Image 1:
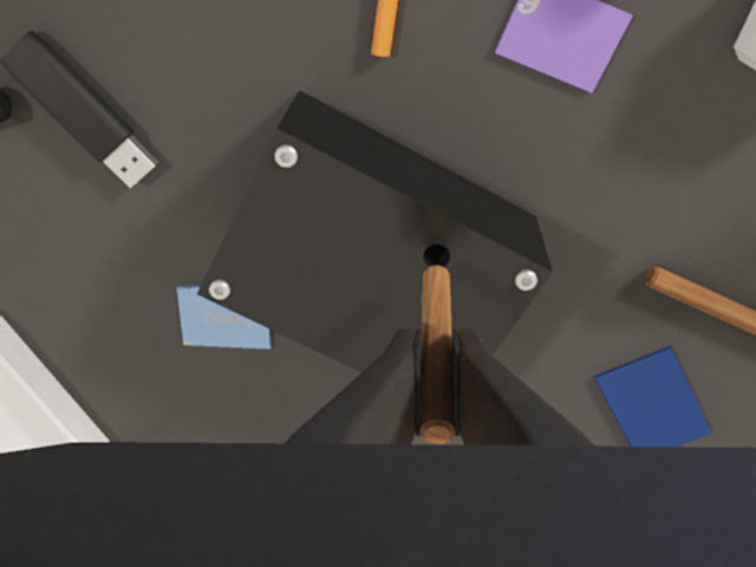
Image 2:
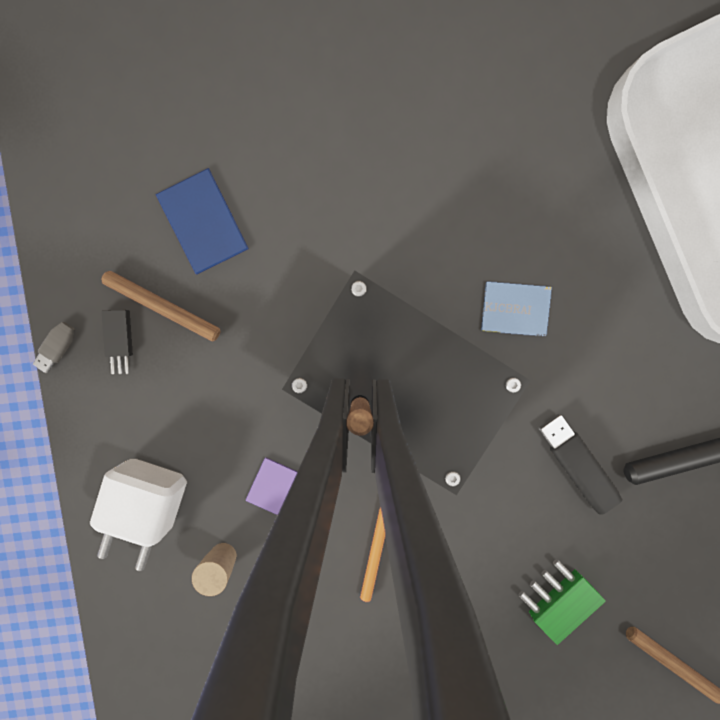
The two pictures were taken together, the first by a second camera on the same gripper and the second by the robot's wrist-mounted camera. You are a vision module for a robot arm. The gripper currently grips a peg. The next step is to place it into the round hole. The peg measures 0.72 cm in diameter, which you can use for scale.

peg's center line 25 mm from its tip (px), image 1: [436, 331]
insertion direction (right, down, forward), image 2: [-0.01, -0.08, 1.00]
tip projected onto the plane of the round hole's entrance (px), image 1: [436, 259]
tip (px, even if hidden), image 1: [436, 275]
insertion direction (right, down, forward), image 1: [0.07, -0.46, 0.89]
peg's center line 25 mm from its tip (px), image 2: [360, 411]
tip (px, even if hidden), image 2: [360, 406]
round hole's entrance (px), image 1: [436, 256]
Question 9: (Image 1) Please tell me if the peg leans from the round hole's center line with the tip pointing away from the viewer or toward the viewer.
toward
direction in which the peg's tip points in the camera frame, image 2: [-0.01, 0.03, 1.00]
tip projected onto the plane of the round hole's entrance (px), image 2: [360, 402]
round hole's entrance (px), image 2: [359, 404]
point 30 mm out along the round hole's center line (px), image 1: [437, 309]
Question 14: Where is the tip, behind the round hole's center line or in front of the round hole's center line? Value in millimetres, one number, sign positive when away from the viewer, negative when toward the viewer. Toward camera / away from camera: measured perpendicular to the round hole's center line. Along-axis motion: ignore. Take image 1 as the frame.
+1
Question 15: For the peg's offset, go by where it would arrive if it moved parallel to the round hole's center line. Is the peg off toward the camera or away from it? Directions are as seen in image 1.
away
